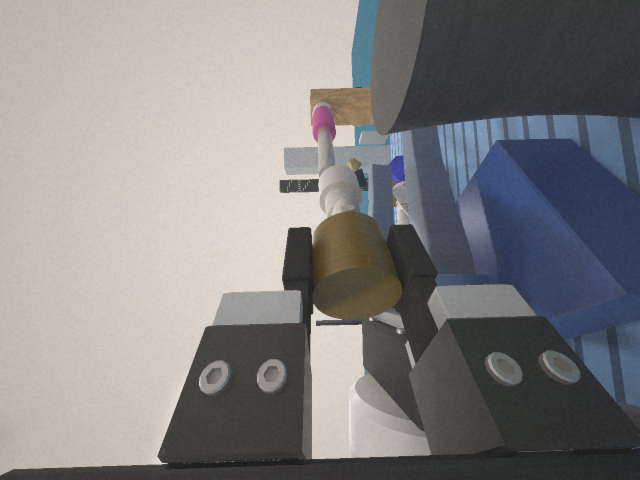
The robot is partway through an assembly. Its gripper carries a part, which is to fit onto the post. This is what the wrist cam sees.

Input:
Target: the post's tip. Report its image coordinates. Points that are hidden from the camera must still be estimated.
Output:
(327, 174)

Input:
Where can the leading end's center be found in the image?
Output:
(337, 183)

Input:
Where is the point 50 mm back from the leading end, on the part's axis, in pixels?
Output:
(351, 263)

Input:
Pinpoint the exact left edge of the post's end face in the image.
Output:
(318, 175)

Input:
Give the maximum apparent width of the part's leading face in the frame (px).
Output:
39 px

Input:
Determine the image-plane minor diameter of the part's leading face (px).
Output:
34 px

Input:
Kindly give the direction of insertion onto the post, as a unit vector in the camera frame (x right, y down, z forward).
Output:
[-0.02, -0.69, 0.72]

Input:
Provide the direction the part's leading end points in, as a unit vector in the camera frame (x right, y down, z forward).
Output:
[-0.02, -0.66, 0.75]

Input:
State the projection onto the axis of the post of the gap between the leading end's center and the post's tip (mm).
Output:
13.1 mm

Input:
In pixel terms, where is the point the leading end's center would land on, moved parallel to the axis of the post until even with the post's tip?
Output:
(335, 169)

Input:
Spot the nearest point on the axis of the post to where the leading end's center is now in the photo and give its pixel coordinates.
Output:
(329, 188)

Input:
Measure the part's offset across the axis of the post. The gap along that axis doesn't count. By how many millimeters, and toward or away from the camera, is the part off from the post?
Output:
2.0 mm toward the camera.

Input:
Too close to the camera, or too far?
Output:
Too close.

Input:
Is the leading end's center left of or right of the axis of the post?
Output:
Right

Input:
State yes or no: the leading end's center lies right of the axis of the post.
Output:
Yes

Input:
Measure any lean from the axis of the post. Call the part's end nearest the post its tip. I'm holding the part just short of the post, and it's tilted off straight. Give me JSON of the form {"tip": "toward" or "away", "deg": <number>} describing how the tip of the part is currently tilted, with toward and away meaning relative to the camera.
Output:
{"tip": "away", "deg": 2}
